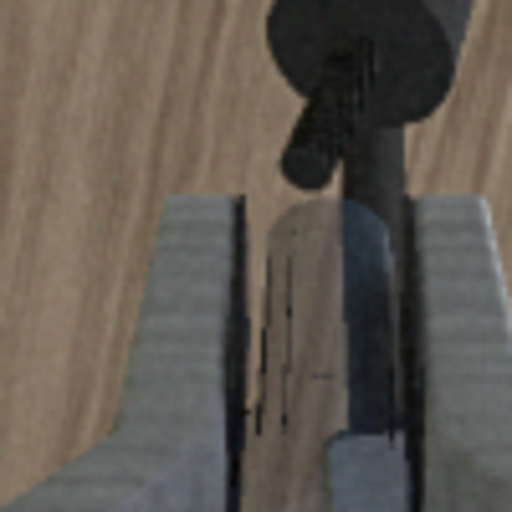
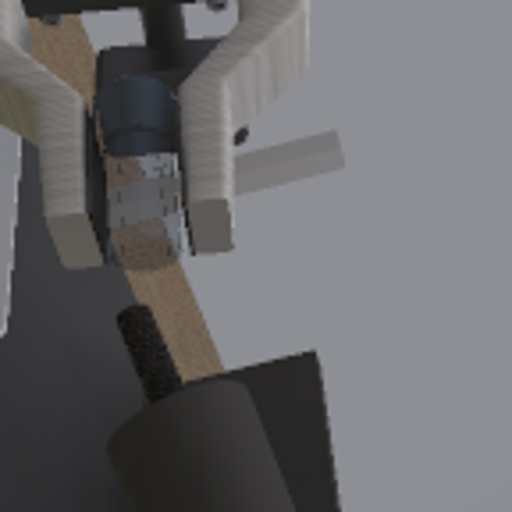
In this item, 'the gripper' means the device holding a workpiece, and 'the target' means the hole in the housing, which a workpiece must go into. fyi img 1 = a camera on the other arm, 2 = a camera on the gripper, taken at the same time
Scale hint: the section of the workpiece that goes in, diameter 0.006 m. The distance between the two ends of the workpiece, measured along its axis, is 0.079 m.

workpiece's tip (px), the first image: (304, 172)
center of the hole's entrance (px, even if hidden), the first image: (328, 243)
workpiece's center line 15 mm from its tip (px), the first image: (346, 78)
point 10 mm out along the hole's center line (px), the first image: (330, 167)
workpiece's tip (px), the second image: (132, 313)
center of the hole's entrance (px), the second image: (146, 254)
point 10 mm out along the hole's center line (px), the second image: (150, 308)
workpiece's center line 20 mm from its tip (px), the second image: (178, 422)
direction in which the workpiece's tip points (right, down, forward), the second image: [-0.43, -0.78, 0.46]
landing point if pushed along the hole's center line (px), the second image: (128, 250)
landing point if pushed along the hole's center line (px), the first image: (301, 257)
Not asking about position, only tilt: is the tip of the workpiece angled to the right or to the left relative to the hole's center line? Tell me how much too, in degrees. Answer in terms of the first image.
16.8° left
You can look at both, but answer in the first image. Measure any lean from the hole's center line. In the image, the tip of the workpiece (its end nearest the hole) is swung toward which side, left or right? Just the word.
left
